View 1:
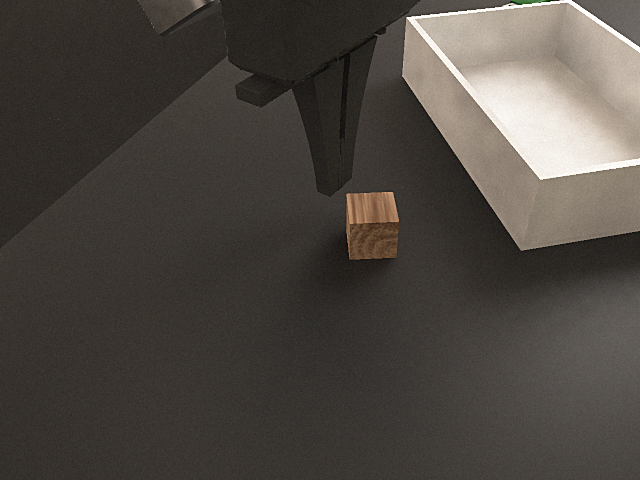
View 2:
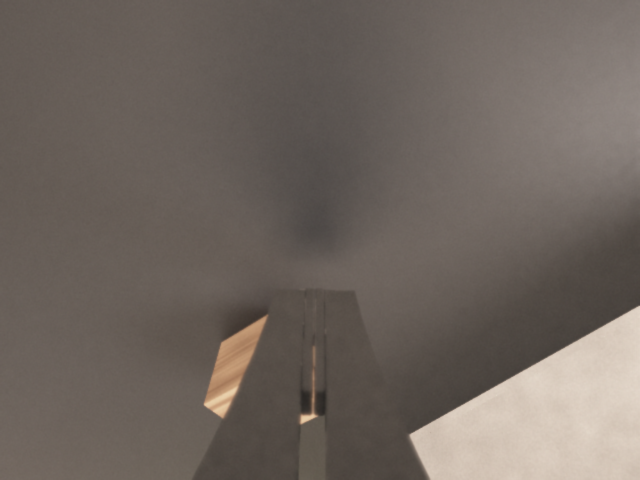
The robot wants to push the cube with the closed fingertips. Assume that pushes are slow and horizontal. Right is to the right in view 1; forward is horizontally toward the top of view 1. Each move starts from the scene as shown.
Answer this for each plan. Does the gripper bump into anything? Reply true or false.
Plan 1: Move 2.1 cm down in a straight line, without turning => true
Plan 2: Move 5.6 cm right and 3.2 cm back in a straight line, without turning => true
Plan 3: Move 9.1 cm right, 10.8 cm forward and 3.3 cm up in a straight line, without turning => true
